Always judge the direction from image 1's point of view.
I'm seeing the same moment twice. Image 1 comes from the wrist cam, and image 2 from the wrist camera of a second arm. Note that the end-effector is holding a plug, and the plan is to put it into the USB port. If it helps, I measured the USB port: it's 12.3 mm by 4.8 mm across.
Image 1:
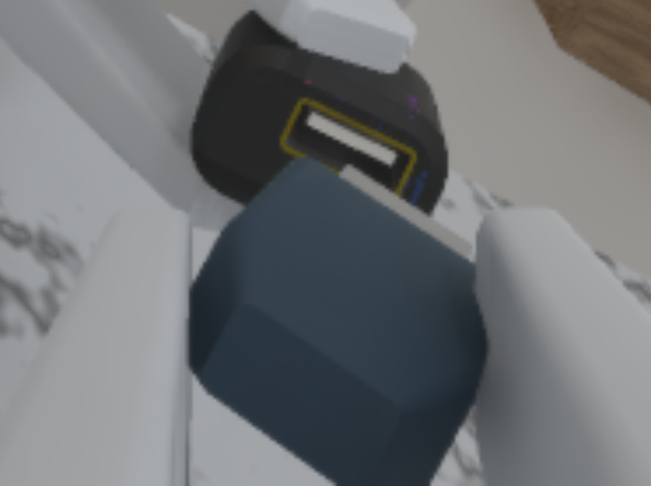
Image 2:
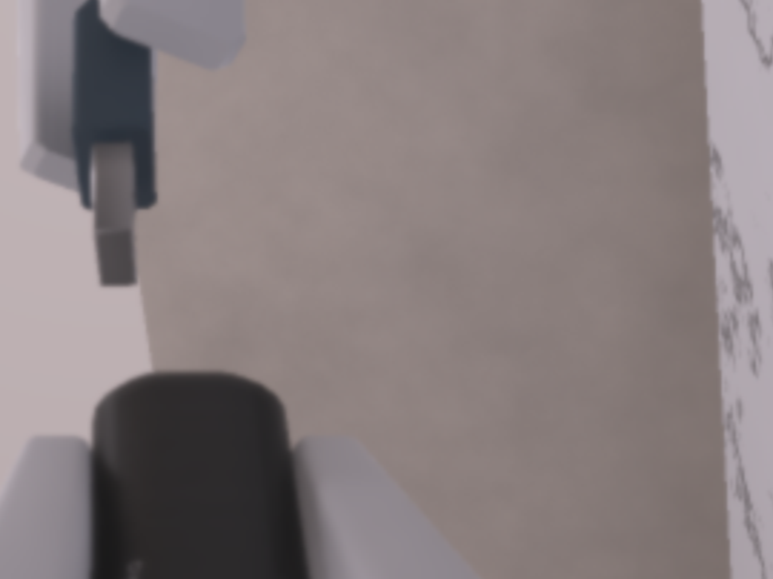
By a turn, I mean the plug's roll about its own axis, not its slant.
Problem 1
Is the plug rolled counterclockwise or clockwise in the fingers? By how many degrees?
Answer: Clockwise, 29.0°
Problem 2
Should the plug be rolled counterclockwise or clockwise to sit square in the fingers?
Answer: Counterclockwise
